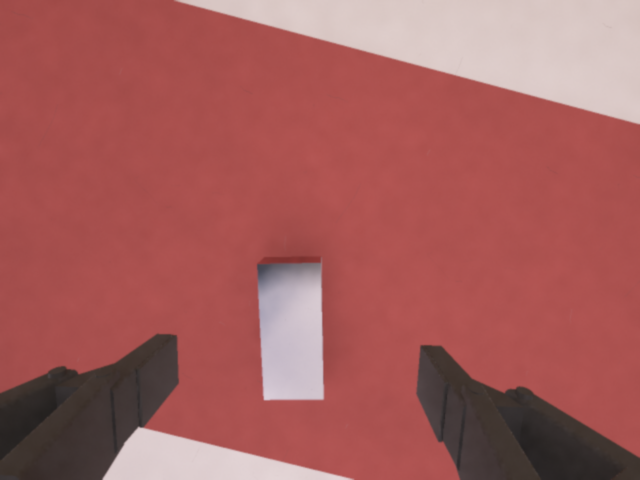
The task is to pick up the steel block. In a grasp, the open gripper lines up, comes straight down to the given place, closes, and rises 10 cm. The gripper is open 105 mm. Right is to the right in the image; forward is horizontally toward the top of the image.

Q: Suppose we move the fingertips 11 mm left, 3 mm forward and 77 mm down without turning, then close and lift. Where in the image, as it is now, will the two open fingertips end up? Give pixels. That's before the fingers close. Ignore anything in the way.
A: (217, 295) and (367, 301)

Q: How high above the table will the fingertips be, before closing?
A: 13 mm

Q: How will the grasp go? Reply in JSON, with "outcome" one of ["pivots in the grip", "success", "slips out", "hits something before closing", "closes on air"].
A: {"outcome": "success"}
